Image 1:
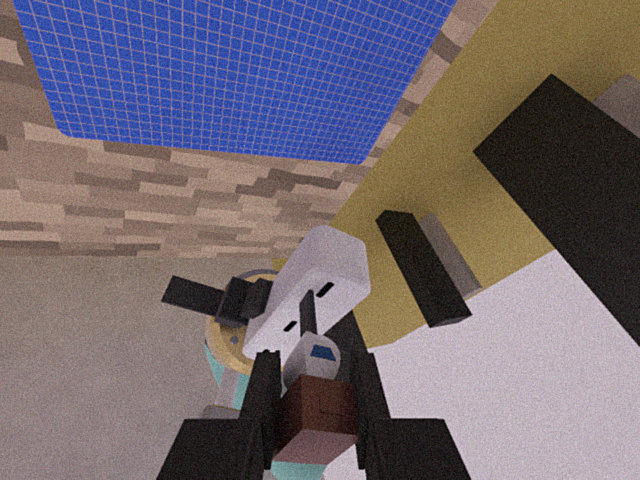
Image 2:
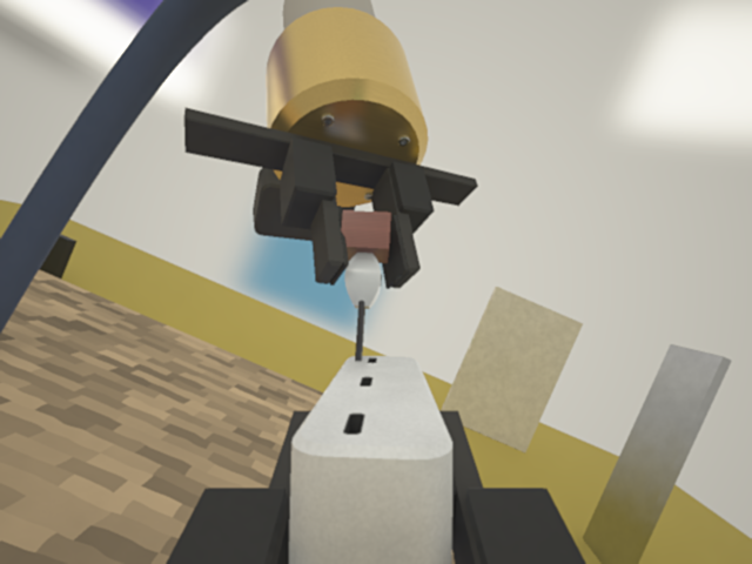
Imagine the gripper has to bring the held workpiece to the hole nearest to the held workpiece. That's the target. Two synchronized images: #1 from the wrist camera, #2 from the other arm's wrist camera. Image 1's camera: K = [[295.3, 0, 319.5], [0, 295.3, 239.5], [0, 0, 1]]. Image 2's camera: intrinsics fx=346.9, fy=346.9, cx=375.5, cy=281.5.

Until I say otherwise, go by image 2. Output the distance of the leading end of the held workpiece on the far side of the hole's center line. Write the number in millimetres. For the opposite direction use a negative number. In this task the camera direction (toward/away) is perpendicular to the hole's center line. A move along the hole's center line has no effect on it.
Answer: -6.9
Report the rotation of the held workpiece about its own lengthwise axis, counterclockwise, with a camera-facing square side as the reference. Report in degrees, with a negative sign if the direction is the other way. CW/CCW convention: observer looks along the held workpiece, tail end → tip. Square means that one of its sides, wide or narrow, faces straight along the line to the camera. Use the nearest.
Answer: -3
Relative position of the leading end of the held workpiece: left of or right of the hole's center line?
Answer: left
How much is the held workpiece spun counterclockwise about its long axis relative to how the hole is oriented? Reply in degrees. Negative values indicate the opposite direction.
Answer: 2
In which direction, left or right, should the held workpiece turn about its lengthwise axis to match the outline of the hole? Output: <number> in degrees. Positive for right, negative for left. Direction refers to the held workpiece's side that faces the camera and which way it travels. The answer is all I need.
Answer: -2
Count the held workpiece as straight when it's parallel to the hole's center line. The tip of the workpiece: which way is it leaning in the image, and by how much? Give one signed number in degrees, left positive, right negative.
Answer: 3°
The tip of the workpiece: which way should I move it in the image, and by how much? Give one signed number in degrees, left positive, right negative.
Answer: -3°
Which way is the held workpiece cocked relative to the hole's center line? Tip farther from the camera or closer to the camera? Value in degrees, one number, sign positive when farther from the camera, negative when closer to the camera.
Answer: -9
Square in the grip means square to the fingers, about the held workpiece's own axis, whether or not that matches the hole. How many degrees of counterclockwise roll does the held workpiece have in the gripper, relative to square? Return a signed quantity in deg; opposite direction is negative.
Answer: -26
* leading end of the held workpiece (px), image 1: (306, 297)
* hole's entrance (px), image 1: (324, 290)
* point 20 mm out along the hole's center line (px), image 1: (324, 335)
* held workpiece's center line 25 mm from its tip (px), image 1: (309, 351)
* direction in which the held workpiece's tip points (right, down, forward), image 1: [-0.09, -0.59, 0.80]
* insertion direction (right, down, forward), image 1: [0.02, -0.69, 0.72]
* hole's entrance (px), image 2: (372, 360)
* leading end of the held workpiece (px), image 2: (358, 361)
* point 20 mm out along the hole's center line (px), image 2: (373, 308)
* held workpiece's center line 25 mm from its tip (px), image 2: (362, 293)
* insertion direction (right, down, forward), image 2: [-0.02, 1.00, -0.04]
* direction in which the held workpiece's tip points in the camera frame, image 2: [-0.06, 0.98, -0.20]
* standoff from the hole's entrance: 0.9 mm
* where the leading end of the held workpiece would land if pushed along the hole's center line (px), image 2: (358, 363)
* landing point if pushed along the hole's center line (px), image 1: (306, 295)
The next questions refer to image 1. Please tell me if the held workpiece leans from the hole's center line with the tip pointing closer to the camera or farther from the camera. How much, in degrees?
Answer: 8° farther
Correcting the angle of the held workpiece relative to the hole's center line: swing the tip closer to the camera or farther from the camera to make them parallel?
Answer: closer
